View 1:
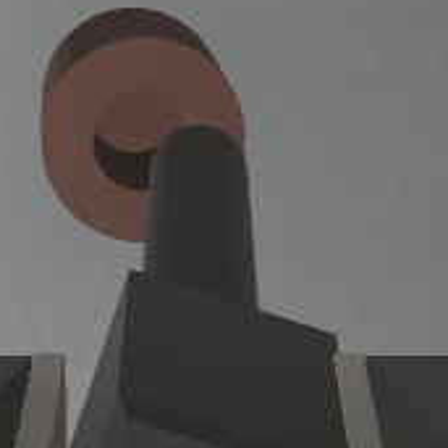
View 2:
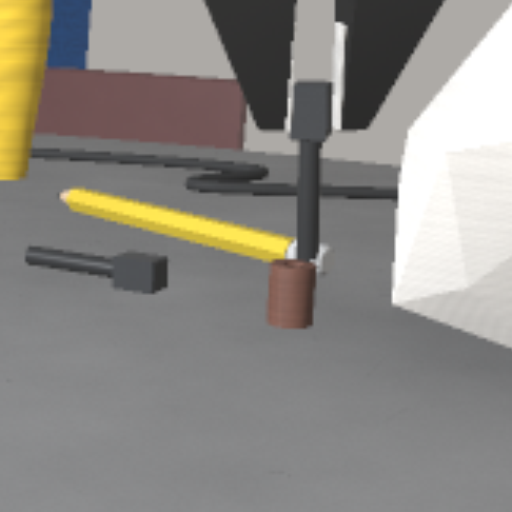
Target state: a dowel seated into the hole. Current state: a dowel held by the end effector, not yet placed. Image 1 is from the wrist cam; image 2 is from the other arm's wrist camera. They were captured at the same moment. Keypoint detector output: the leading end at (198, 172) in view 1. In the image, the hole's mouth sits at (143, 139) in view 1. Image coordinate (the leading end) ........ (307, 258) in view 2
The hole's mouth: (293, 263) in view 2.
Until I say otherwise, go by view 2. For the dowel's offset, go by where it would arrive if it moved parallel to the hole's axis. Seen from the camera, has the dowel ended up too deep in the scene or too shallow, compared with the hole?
Too shallow
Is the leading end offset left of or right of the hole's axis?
Right
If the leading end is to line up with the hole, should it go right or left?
Left
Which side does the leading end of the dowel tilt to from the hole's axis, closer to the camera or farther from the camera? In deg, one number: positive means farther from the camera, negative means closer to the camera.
7
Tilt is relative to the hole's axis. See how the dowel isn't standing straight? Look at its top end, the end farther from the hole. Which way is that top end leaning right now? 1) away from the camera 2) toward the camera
2
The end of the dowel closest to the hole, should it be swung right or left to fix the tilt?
It should be swung left.
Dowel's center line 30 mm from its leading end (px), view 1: (198, 426)
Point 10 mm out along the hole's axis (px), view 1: (154, 177)
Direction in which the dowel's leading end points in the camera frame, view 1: [0.00, -0.13, 0.99]
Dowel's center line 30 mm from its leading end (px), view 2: (310, 125)
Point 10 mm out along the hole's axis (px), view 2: (297, 219)
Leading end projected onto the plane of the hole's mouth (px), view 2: (306, 265)
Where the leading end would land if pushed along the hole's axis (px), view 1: (196, 166)
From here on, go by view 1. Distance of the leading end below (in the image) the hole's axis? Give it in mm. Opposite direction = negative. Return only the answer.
1.4
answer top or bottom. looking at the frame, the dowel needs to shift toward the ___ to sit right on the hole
top
